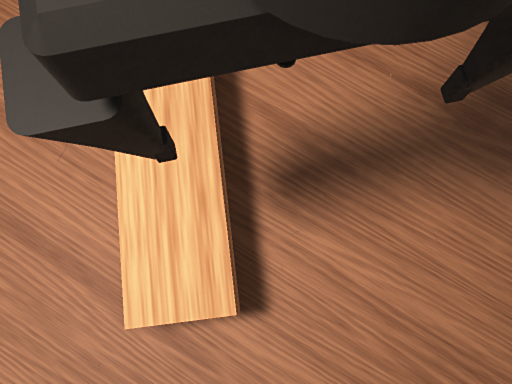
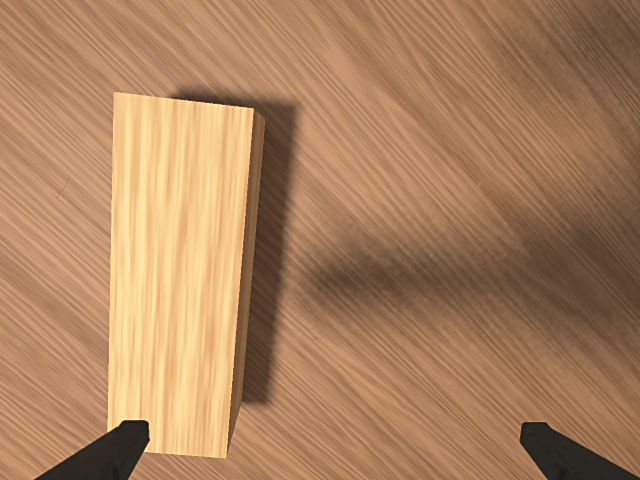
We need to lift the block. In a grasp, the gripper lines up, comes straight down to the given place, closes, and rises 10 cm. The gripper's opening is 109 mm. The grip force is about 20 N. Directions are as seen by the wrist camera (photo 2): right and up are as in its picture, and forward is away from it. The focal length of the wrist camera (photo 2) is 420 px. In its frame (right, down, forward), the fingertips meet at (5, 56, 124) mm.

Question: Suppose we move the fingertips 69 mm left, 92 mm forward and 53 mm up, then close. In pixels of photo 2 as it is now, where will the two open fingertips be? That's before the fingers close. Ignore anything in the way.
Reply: (87, 244) and (301, 247)

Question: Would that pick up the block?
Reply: Yes

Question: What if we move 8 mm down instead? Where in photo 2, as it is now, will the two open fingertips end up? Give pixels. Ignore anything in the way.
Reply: (149, 460) and (519, 460)

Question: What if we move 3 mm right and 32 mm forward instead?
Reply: (194, 390) and (486, 392)

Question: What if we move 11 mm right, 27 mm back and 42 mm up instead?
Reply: (151, 300) and (623, 306)

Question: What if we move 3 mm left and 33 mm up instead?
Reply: (140, 315) and (510, 320)

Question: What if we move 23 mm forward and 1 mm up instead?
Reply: (177, 398) and (488, 400)

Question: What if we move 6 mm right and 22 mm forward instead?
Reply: (194, 400) and (506, 402)

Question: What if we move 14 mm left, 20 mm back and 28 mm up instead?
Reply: (58, 351) and (500, 355)
